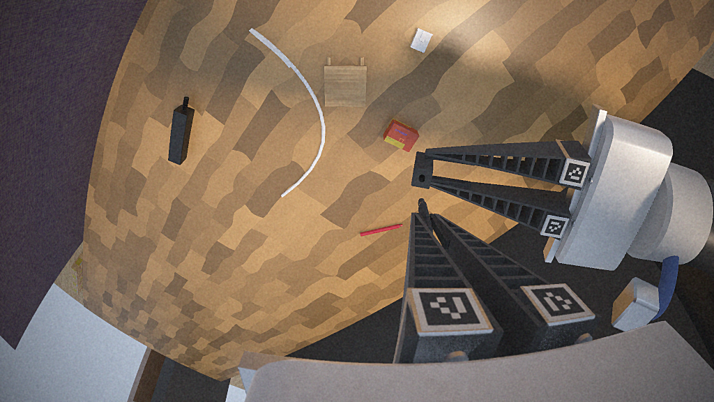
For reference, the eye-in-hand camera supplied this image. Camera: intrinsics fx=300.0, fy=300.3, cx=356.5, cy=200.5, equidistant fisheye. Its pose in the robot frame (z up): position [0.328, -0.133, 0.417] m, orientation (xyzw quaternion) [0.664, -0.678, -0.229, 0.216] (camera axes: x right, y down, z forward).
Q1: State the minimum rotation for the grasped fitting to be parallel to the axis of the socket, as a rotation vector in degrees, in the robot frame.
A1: [-12, 1, 0]
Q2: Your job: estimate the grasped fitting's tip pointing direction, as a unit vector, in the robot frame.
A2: [0.00, -0.02, -1.00]
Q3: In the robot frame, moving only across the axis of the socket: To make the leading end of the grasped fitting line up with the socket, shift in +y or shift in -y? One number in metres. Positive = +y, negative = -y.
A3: 0.0008
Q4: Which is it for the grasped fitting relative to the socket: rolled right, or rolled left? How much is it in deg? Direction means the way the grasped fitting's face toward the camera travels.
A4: Unclear from this view: somewhere between 20° left and 13° right. A closer look or another angle would help.
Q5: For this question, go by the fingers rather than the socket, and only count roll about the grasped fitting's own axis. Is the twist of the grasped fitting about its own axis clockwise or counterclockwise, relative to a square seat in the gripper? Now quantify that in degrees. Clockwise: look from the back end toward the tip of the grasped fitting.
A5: Unclear from this view: probably between 11° clockwise and 22° counterclockwise. A closer look or another angle would help.
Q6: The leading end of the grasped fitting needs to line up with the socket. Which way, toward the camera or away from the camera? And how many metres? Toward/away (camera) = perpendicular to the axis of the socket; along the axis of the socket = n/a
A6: Toward, 0.0033 m
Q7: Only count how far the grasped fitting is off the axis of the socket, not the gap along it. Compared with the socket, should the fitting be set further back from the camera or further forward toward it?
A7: Further forward
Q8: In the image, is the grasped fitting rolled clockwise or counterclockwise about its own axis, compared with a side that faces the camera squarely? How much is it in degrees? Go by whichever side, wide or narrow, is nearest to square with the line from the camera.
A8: Unclear from this view: probably between 33° clockwise and 0°. A closer look or another angle would help.
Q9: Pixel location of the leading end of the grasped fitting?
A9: (420, 201)
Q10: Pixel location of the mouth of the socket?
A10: (421, 178)
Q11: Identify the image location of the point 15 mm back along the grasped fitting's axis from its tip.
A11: (424, 217)
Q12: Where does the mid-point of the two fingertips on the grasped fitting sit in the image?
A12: (424, 216)
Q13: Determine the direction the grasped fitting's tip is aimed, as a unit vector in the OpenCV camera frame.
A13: [0.03, -0.60, 0.80]
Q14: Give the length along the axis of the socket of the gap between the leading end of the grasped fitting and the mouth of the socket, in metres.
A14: 0.0202 m
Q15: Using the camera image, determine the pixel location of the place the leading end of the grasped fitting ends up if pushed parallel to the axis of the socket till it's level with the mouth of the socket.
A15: (422, 183)
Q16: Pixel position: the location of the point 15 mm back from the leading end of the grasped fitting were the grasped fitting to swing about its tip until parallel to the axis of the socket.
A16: (419, 217)
